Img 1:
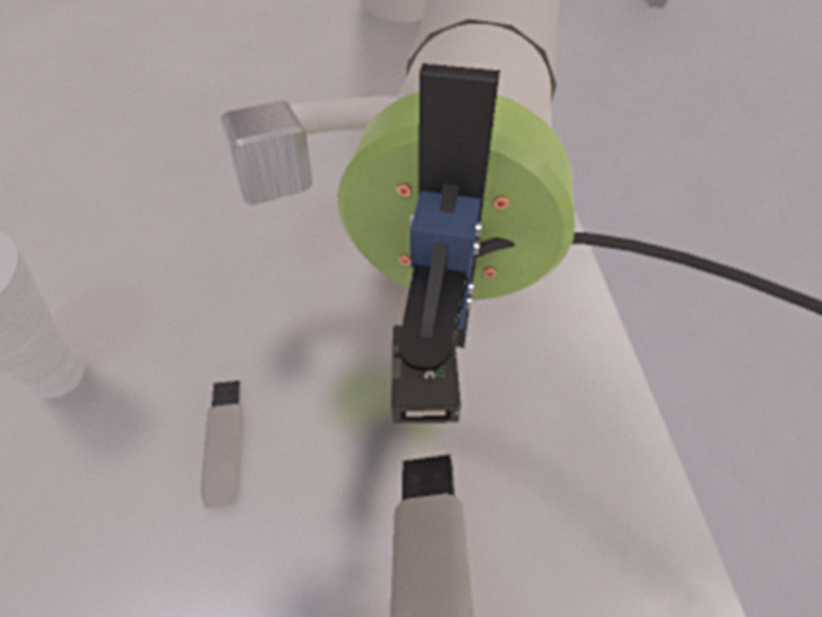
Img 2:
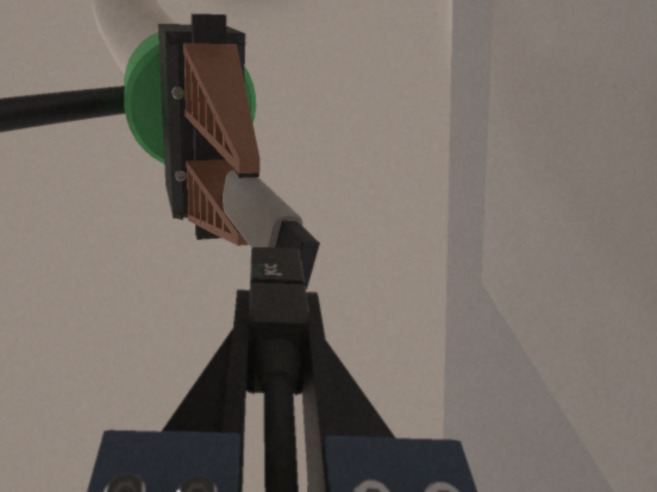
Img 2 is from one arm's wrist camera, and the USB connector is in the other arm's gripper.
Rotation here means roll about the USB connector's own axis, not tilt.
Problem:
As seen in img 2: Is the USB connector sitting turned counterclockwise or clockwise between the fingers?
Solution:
clockwise

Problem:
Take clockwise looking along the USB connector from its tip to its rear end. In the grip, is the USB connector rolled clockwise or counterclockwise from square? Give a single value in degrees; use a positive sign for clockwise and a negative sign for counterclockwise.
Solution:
10.6

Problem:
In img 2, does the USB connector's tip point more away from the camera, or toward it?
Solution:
toward
